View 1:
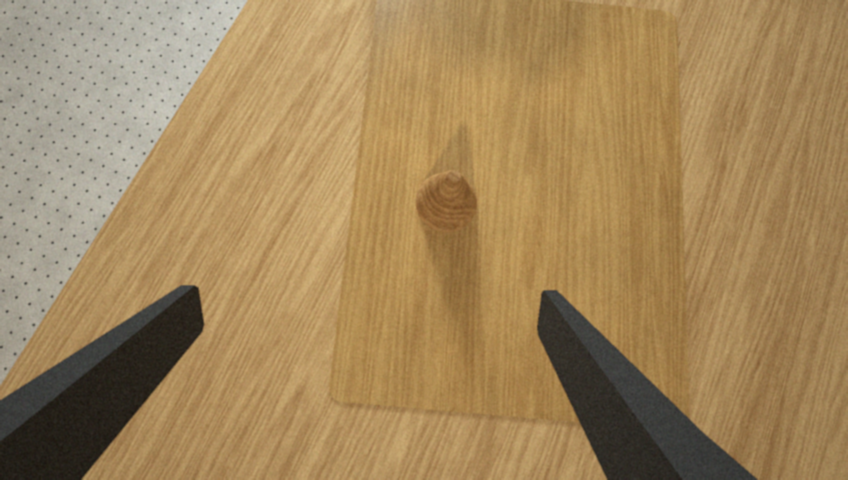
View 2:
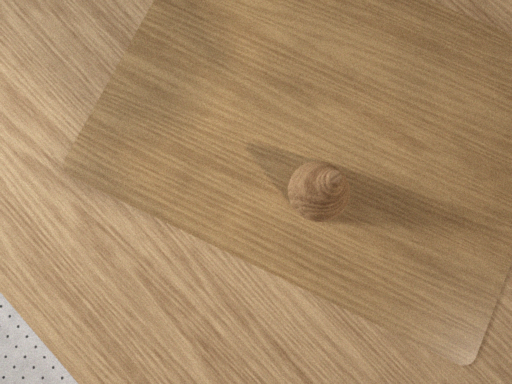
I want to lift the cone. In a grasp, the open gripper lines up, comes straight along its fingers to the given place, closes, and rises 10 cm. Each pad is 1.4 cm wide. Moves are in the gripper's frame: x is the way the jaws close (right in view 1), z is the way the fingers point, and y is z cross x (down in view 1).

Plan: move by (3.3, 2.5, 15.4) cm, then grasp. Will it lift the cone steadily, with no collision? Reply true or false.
false

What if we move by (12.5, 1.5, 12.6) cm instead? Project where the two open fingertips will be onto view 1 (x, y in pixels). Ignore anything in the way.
(531, 227) and (689, 230)

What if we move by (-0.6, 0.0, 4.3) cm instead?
(240, 250) and (491, 255)
